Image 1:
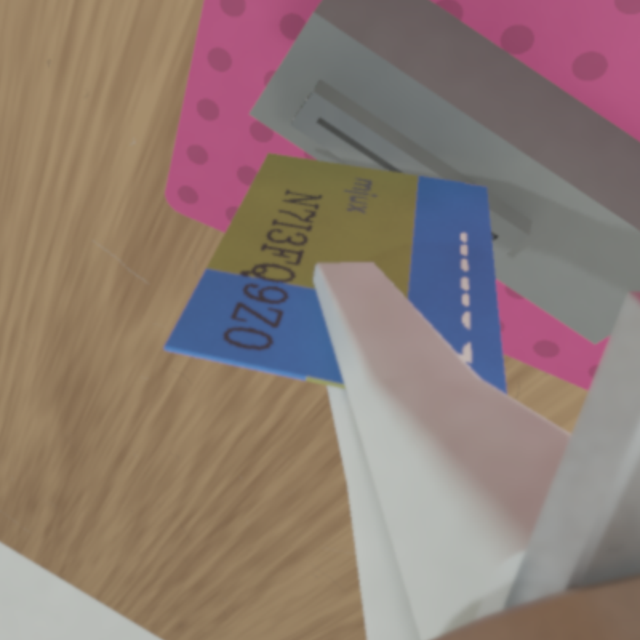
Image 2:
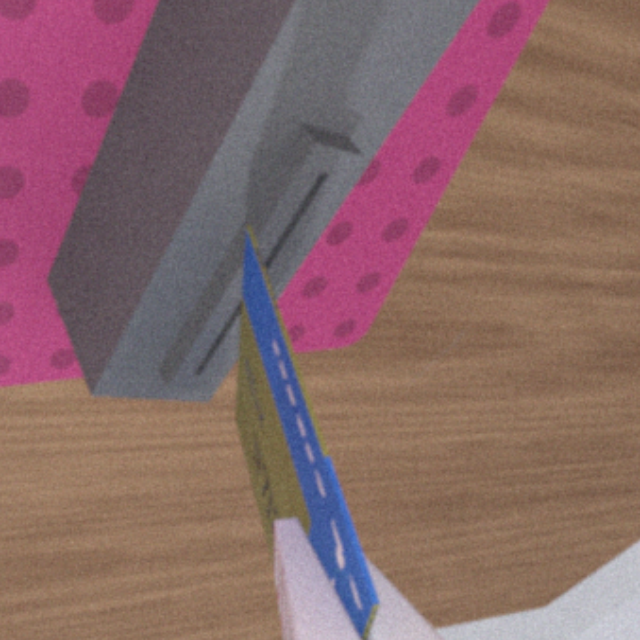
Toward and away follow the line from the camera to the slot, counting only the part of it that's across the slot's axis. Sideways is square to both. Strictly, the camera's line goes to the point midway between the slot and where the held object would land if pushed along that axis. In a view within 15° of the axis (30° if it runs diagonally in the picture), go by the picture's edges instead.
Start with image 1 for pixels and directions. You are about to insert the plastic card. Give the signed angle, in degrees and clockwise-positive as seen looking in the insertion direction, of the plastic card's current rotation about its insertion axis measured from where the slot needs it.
-27°
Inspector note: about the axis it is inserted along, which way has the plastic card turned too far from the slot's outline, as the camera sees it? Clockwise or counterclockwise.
counterclockwise
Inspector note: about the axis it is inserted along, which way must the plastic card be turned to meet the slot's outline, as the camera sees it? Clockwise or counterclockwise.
clockwise
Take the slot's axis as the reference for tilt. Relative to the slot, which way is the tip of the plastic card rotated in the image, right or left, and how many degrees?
Left, 5 degrees
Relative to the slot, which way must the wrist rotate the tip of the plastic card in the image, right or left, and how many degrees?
Right, 5 degrees
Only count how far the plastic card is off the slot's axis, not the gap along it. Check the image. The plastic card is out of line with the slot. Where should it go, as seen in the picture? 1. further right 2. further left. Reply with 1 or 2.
1
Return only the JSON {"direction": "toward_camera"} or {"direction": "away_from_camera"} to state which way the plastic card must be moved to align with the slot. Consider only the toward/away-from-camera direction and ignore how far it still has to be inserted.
{"direction": "away_from_camera"}
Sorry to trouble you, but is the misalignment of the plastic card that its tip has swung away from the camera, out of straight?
Yes
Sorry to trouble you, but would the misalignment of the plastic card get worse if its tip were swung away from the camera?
Yes
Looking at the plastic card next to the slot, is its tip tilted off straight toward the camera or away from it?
Its tip is tilted off away from the camera.
